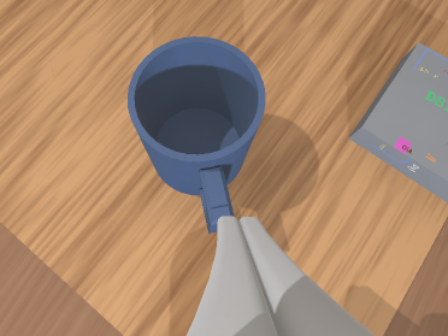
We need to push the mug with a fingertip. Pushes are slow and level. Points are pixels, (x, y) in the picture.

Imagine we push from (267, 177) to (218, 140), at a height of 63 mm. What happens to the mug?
It slides along with almost no turn.
